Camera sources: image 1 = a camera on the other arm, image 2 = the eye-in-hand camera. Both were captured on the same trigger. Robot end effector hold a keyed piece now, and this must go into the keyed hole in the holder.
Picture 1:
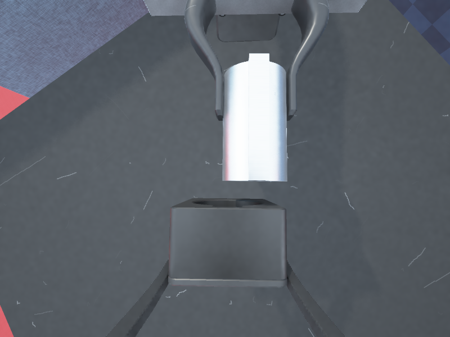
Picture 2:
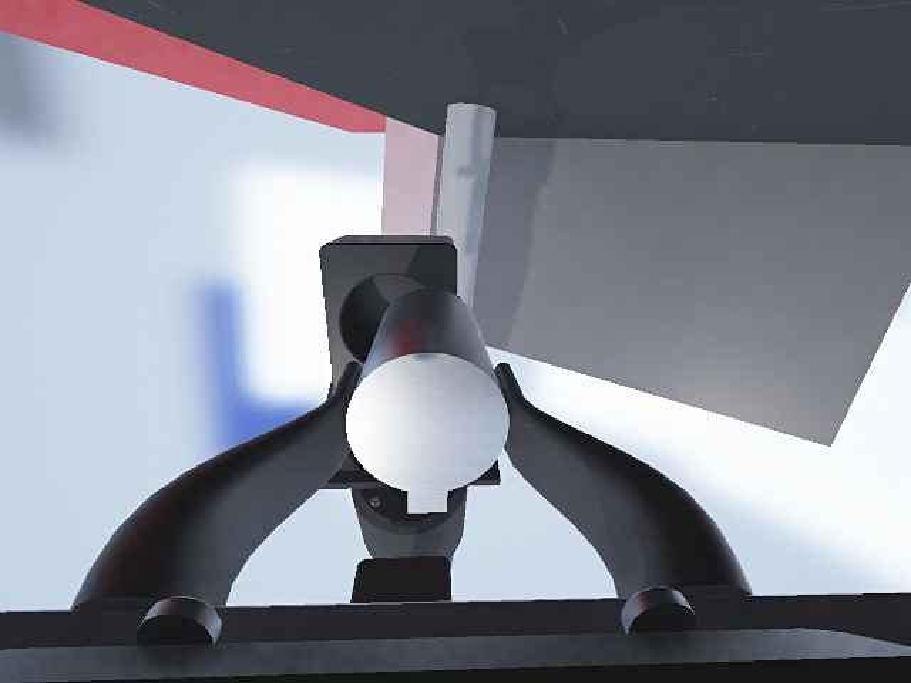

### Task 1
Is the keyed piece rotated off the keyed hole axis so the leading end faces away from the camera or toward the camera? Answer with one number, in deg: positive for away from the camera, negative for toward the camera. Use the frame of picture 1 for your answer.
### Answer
0
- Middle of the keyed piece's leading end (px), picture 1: (254, 181)
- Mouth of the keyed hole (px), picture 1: (228, 202)
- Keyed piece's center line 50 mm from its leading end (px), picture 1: (254, 80)
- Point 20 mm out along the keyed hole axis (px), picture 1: (228, 160)
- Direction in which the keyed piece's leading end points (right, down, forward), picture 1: [-0.01, 1.00, -0.08]
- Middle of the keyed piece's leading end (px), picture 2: (429, 336)
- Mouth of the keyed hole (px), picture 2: (391, 325)
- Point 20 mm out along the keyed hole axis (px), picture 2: (385, 346)
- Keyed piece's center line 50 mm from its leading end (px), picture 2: (428, 424)
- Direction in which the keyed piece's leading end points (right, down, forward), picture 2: [-0.04, -0.35, 0.94]
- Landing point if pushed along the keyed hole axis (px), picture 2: (429, 326)
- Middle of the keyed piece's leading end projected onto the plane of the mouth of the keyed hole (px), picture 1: (254, 202)
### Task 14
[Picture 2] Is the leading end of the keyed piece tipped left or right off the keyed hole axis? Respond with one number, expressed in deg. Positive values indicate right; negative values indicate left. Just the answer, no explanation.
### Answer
0
